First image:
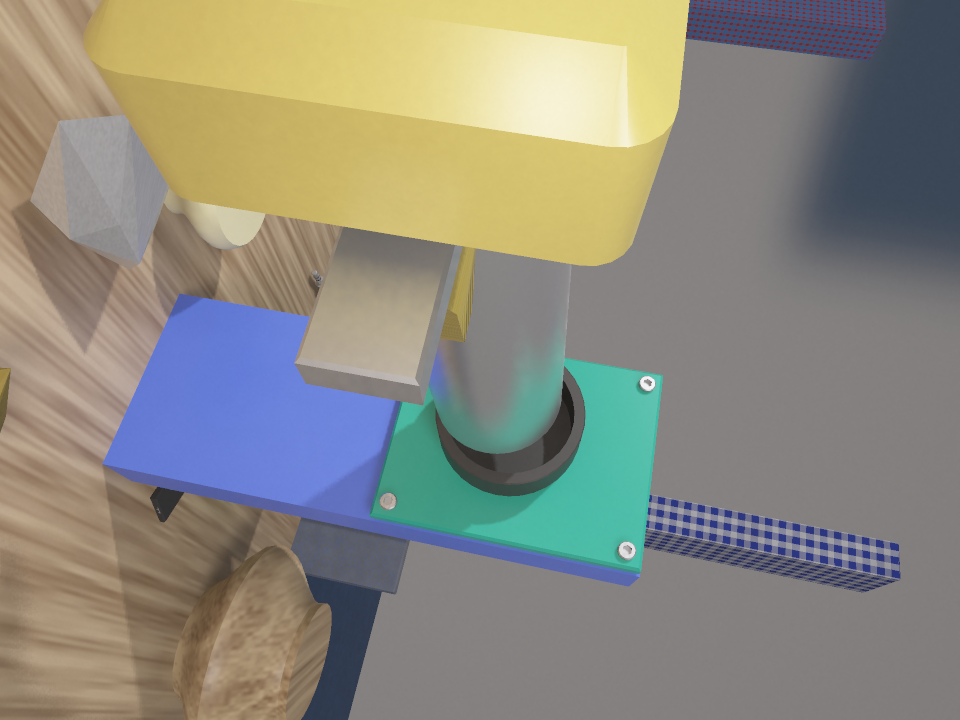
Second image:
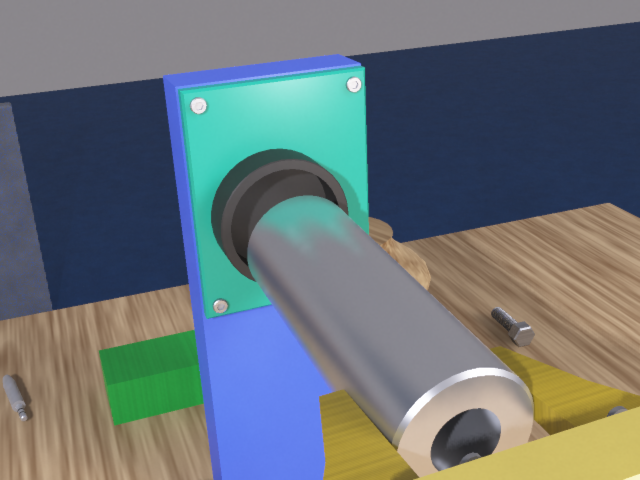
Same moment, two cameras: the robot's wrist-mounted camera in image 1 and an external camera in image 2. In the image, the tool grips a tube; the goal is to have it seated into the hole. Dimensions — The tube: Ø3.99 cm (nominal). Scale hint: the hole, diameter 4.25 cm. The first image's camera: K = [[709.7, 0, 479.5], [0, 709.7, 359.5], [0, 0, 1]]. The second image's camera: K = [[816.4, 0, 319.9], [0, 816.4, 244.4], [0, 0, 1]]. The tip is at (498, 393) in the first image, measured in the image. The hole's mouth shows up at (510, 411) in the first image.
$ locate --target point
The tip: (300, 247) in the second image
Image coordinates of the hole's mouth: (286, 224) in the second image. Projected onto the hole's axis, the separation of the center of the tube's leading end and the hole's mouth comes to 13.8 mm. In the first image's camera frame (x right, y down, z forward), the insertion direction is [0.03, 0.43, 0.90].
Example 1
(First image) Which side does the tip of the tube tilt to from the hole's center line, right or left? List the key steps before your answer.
Tip at (498, 393)
50 mm back along its center line: (488, 315)
If it were straight, that would be at (497, 316)
The difference has a component of 9.1 px left
At about 3.97 px/mm, that's 9.1 / 3.97 = 2.3 mm
Its tail end leans asin(2.3 / 50) = 3° that way, so its tip points right
=> right
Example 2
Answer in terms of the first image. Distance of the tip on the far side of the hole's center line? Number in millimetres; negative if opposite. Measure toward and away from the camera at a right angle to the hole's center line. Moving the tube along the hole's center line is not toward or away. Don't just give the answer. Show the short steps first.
The first image: tip at (498, 393), hole at (510, 411)
The second image: tip at (300, 247), hole at (286, 224)
Let g be the gap along the axis, d the offset away from the first image's camera, and s the offset to the right in the first image
s ≈ -3.9 mm
In the first image it looks 5.4 mm out along the axis: 0.36 g + 0.93 d + 0.02 s = 5.4
In the second image it looks 9.4 mm out along the axis: 0.47 g - 0.39 d - 0.79 s = 9.4
Solving: g = 13.9 mm, d = 0.5 mm
=> 0.5
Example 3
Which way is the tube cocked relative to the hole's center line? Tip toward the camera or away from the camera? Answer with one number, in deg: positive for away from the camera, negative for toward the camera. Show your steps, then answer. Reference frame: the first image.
If it were straight, the tube would be seen about 23° from end-on
It's seen about 23° from end-on
Its tail end leans 23 - 23 = 0°
=> 0
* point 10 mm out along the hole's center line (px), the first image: (510, 399)
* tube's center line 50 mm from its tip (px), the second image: (356, 313)
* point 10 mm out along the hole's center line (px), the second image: (295, 233)
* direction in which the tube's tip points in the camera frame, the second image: [-0.36, -0.40, 0.84]
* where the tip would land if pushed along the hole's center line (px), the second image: (287, 234)
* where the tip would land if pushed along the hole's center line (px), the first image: (498, 409)
